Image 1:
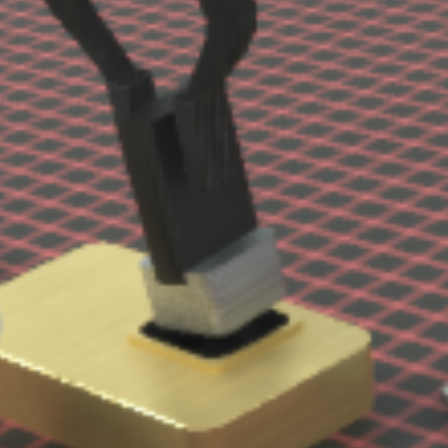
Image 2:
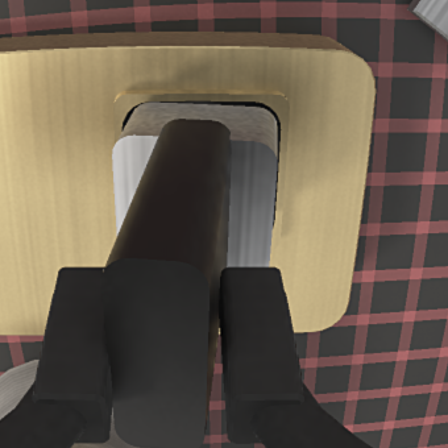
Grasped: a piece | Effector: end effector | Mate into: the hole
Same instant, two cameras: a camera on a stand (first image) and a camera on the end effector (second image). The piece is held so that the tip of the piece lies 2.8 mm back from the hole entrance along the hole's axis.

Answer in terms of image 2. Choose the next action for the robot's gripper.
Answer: Tilt the piece's tail end 10° right and 3° towards the camera, pivoting on its leading end. Move the piece 3 mm away from the camera. Then push it straight in.

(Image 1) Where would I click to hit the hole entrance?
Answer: x=214, y=324

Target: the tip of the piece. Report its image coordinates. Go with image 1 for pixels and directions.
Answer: x=221, y=310

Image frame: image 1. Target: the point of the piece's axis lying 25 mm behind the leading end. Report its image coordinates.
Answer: x=198, y=215

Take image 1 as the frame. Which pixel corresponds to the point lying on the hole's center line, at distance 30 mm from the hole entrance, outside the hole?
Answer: x=206, y=210

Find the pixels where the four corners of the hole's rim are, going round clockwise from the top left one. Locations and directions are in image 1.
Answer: x=129, y=330, x=212, y=288, x=299, y=318, x=215, y=362

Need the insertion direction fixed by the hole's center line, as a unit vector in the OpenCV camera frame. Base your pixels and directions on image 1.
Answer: [0.10, 0.82, 0.56]

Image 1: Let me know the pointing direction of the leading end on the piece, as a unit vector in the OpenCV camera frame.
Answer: [0.27, 0.83, 0.49]

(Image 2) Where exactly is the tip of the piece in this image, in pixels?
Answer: x=203, y=168

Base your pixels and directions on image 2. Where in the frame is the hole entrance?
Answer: x=201, y=176

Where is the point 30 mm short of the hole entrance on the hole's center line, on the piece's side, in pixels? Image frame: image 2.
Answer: x=212, y=249

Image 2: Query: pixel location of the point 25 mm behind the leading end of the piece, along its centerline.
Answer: x=187, y=238

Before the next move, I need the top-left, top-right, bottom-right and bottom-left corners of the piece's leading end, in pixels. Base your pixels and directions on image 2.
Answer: x=135, y=102, x=274, y=109, x=266, y=229, x=140, y=221

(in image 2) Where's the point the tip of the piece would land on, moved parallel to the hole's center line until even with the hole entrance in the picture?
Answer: x=202, y=162

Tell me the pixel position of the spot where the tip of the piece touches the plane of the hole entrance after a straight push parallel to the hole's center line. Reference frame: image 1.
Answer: x=222, y=320

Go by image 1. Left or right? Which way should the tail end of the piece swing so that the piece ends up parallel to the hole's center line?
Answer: right

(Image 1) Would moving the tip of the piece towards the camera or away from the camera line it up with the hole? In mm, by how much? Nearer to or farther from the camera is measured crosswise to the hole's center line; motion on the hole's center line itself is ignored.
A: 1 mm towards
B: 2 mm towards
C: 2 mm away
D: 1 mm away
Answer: B

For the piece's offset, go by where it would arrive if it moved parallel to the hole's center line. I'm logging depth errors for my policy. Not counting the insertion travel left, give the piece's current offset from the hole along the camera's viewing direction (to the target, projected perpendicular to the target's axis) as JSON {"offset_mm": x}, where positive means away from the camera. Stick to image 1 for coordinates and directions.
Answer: {"offset_mm": 2}
